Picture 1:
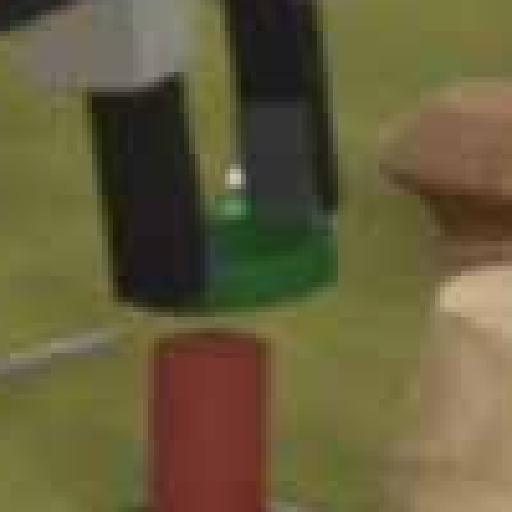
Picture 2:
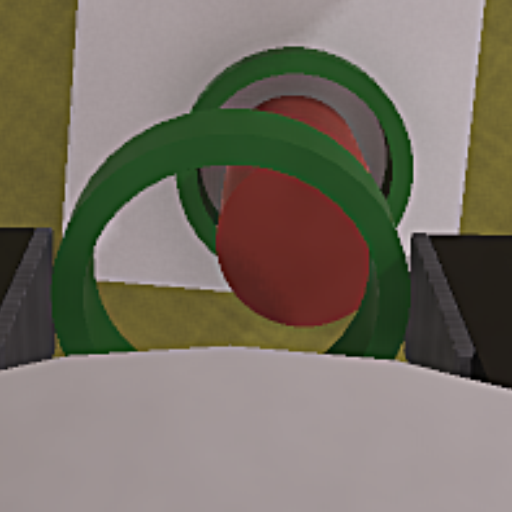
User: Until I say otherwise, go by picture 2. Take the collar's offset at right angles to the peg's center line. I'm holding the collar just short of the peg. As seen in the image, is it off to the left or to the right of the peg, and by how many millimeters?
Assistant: To the left, 8.0 mm

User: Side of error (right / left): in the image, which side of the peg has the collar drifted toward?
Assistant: Left

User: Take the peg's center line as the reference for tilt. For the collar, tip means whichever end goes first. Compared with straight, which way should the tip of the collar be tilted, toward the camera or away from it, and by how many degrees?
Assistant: Away from the camera, 8.7°
